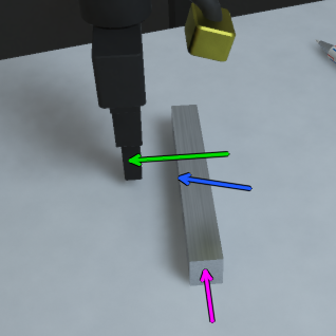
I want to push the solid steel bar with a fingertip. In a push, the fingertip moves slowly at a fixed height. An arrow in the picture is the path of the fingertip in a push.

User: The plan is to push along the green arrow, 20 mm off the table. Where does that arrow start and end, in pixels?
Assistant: From (227, 153) to (130, 160)

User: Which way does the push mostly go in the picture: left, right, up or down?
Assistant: left

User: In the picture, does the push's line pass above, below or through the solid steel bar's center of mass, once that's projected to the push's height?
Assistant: Above it

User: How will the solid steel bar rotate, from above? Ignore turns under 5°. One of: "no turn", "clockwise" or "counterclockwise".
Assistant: counterclockwise
